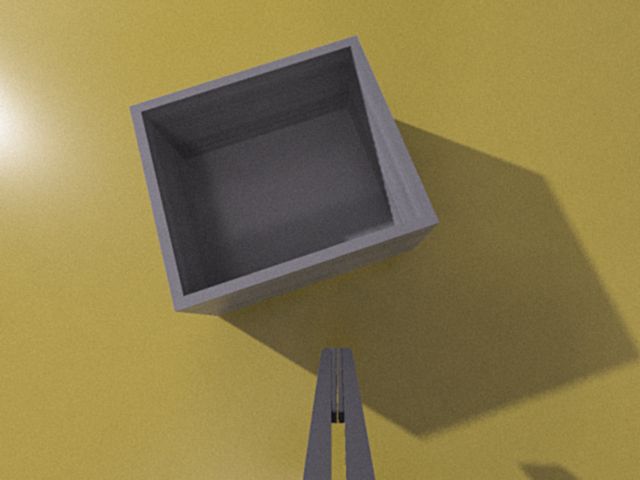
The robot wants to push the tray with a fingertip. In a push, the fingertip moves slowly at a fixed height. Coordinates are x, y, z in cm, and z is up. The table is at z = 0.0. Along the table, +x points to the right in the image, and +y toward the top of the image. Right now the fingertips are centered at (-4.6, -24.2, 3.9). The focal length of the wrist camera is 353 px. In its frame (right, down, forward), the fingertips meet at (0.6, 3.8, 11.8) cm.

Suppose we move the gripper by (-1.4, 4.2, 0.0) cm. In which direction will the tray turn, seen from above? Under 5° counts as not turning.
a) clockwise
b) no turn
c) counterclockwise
b

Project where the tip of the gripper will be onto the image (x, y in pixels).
(297, 232)

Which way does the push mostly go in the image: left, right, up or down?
up

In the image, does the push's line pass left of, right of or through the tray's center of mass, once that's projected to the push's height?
Through it

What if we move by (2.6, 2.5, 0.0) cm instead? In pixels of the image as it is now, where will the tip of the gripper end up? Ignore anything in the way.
(409, 278)

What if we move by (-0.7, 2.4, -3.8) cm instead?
(320, 293)

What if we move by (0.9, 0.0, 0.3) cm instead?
(364, 354)

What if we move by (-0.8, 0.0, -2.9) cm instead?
(316, 348)

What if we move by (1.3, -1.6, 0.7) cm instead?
(378, 410)

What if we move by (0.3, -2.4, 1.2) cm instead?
(349, 445)

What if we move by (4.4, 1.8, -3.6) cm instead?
(435, 305)
